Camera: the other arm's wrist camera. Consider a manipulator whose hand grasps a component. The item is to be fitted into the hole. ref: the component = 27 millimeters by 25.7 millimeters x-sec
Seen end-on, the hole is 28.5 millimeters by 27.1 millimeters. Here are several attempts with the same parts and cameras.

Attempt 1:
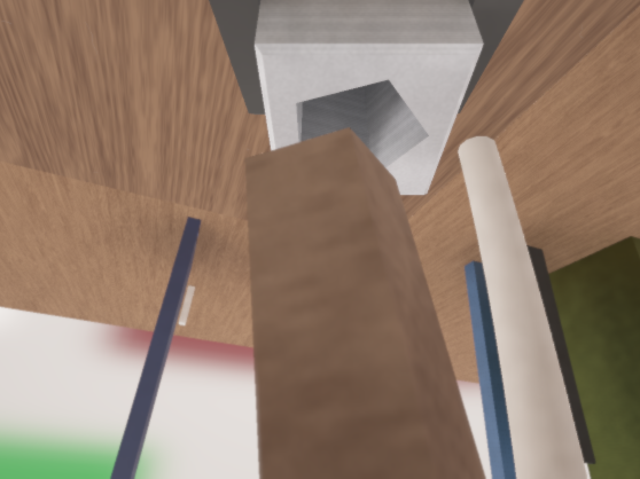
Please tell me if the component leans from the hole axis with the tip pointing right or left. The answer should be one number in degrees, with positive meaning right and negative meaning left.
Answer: -8

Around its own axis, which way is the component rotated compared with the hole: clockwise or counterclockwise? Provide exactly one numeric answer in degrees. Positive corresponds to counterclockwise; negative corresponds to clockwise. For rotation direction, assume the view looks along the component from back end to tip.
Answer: -3

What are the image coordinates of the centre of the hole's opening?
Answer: [356, 135]

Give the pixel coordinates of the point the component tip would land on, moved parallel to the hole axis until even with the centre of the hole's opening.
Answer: [316, 117]

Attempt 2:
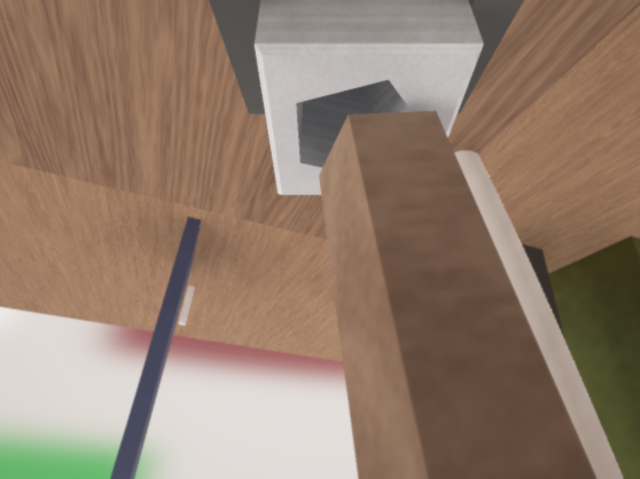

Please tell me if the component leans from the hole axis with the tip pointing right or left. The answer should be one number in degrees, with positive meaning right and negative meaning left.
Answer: -6

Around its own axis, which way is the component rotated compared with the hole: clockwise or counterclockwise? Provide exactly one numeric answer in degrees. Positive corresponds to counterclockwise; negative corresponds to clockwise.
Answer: -20

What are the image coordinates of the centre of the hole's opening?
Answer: [356, 135]

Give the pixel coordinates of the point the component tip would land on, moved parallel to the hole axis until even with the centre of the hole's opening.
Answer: [381, 145]
